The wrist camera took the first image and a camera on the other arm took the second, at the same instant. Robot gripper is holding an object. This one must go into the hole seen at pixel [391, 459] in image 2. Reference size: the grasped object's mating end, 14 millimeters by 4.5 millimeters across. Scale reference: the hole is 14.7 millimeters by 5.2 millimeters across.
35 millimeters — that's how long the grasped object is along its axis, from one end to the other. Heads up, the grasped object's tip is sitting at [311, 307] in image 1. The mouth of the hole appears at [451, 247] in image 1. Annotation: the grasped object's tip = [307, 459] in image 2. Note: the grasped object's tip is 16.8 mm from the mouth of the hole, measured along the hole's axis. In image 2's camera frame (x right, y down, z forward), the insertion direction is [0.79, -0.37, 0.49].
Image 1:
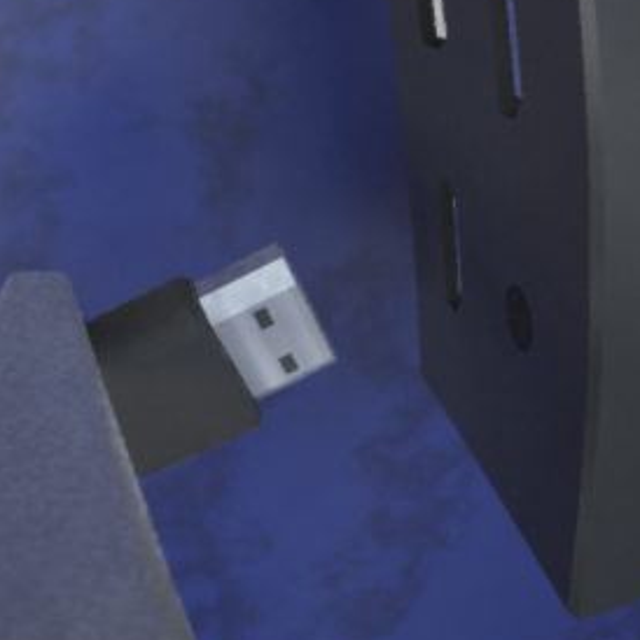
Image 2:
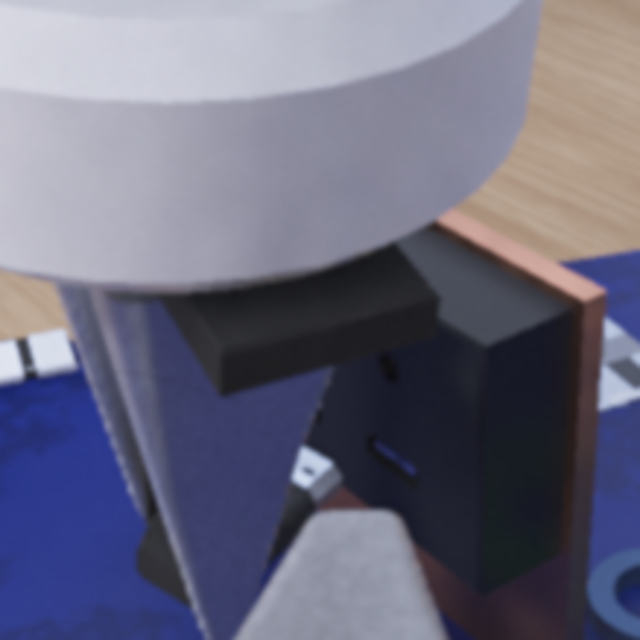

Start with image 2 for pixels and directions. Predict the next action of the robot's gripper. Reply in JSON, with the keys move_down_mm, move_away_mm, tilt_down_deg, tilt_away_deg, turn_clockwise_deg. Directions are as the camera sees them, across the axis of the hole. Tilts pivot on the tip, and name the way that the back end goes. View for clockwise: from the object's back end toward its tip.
{"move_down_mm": 5.8, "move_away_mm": 5.0, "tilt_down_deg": -13, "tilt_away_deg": 14, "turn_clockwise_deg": -11}
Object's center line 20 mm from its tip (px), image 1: [124, 398]
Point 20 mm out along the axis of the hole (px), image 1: [265, 282]
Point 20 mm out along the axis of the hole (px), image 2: [294, 504]
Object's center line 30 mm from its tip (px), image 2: [186, 562]
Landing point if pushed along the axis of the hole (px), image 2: [390, 422]
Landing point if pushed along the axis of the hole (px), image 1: [477, 274]
